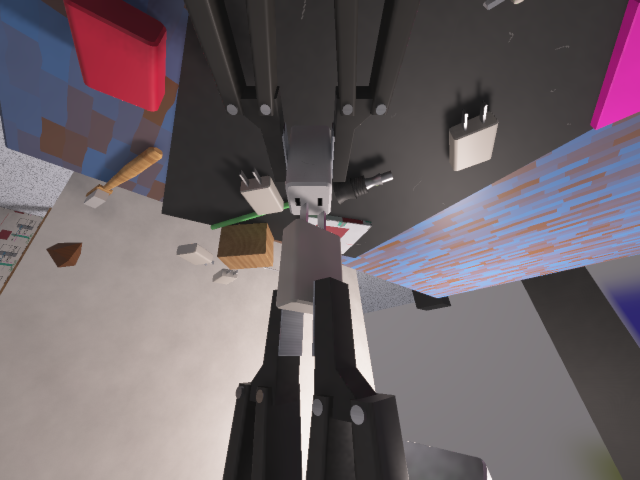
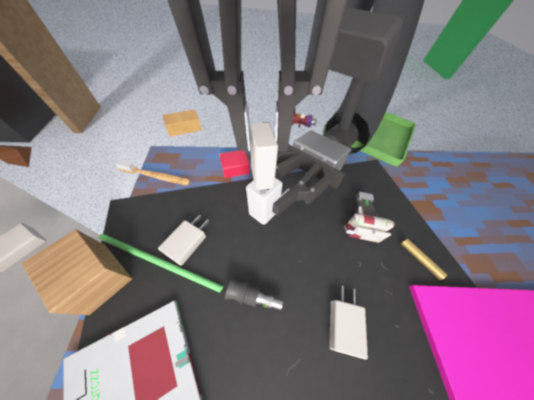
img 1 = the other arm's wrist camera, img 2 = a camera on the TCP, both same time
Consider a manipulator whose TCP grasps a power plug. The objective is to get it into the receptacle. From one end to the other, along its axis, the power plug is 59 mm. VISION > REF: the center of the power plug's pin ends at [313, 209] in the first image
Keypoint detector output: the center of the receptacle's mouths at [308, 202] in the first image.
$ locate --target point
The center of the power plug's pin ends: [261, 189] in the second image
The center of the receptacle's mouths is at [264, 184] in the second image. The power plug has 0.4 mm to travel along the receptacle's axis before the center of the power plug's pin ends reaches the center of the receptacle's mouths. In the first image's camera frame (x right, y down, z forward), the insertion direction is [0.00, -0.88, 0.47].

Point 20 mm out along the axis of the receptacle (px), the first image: [307, 232]
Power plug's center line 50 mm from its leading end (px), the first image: [311, 290]
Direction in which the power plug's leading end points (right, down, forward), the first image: [0.00, -0.86, 0.50]
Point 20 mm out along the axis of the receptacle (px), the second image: [264, 169]
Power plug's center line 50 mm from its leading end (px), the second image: [262, 145]
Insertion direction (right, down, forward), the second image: [-0.02, 0.59, 0.81]
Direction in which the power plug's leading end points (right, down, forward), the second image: [-0.04, 0.61, 0.79]
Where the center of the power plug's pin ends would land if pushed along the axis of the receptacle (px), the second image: [261, 189]
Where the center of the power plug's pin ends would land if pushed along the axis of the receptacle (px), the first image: [313, 208]
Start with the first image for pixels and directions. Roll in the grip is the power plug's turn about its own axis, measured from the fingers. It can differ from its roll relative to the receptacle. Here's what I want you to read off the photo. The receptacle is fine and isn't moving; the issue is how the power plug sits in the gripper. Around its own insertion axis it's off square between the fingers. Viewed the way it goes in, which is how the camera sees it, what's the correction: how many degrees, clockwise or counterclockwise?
12 degrees clockwise
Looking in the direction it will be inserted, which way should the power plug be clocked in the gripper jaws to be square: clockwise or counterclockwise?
Clockwise
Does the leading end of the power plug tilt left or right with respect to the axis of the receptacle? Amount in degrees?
0°
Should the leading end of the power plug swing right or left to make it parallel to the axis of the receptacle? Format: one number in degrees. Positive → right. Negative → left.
0
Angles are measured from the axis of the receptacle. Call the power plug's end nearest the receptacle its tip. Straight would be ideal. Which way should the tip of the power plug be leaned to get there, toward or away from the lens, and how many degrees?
Toward the lens, 2°
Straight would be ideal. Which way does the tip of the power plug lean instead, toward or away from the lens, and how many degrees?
Away from the lens, 2°
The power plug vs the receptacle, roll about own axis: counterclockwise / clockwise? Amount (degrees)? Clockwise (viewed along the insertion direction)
Clockwise, 39°
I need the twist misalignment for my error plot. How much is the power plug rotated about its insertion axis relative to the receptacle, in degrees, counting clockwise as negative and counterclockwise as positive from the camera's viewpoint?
-39°
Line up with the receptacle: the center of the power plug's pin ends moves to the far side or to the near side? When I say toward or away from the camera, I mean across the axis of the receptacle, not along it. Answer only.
Near side
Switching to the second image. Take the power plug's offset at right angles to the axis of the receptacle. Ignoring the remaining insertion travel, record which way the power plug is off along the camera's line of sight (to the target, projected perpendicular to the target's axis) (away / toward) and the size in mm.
Toward, 6.2 mm
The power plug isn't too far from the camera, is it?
No, it isn't.
